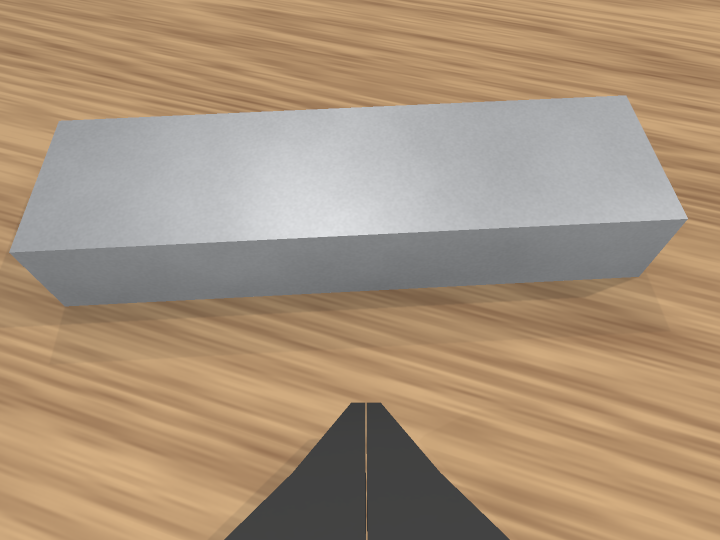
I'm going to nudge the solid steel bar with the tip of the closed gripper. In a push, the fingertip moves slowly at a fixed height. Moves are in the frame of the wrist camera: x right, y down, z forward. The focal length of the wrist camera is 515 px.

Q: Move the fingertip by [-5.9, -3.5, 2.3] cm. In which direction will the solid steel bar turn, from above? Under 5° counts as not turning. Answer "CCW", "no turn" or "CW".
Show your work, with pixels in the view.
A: The push goes from [366, 419] to [115, 242].
In the view, it goes mostly left.
The center of mass is at [350, 199]. Projected to the push's height, it's at [350, 205].
The push's line passes below the center of mass.
Pushing left, below the center of mass, turns it clockwise.
Answer: CW
